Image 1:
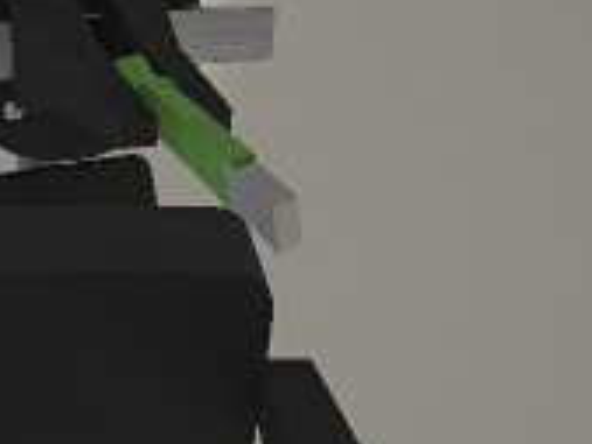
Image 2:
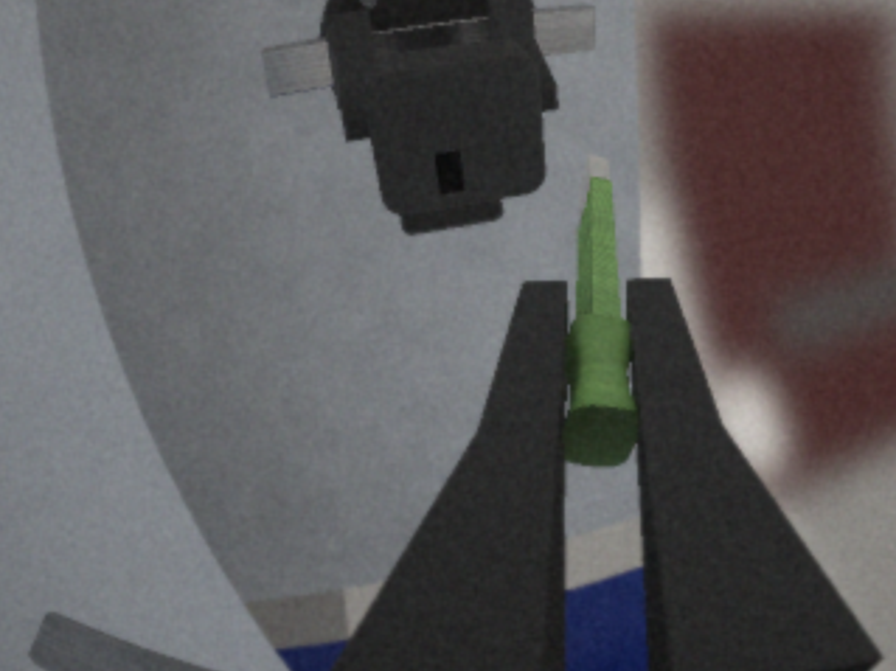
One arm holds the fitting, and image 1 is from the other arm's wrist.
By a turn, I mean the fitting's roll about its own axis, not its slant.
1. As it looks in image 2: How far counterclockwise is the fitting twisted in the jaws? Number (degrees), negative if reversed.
-14.5

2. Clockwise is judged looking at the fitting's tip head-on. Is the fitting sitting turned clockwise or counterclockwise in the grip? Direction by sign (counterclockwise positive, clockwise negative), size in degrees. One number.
14.5

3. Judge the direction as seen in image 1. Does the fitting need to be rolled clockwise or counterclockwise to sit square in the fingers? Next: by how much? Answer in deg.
Clockwise, 14.5°

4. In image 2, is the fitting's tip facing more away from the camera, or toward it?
Away
